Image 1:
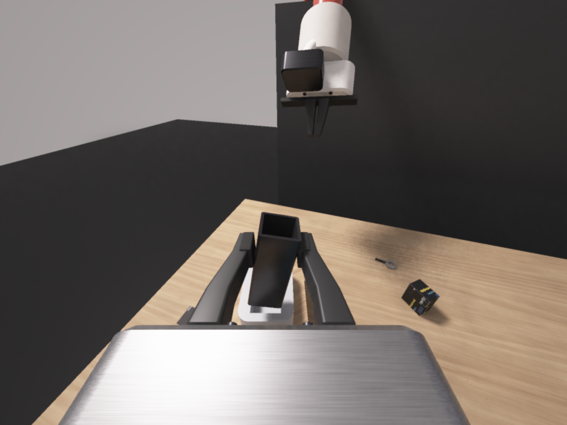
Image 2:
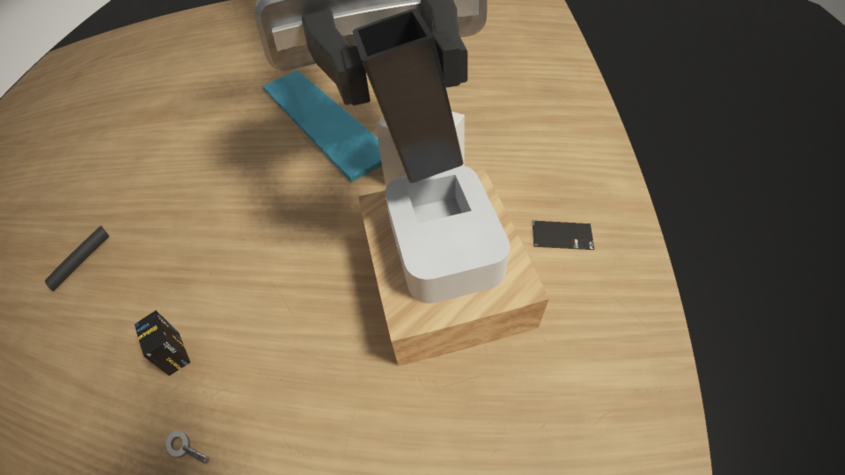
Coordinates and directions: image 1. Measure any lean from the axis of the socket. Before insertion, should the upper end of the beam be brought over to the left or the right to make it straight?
left
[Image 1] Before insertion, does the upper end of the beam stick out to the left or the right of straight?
right
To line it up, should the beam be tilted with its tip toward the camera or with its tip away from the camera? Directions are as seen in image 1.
Tilt it 2° with its tip away from the camera.
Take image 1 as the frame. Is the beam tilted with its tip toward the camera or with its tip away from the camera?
It's tilted 2° with its tip toward the camera.
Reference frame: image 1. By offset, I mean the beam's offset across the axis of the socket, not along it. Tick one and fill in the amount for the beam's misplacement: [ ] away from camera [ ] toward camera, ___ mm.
Toward camera, 8.6 mm
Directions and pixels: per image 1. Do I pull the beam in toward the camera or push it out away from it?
Push it out away from the camera, 8.6 mm.
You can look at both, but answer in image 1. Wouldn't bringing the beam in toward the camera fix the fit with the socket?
No
